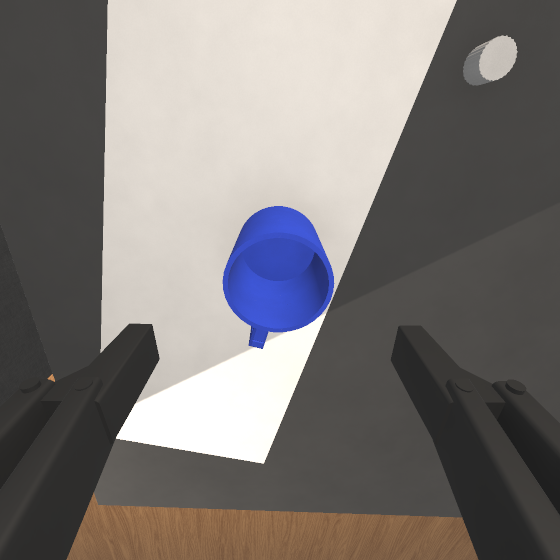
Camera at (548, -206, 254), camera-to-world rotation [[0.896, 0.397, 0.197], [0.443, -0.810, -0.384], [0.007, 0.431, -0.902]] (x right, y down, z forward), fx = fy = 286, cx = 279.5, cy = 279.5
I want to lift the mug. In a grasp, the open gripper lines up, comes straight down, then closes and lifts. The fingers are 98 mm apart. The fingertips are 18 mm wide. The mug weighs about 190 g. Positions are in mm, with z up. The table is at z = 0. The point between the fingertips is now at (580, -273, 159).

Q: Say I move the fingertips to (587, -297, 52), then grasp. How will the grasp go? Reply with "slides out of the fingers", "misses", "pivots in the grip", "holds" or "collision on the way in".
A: holds
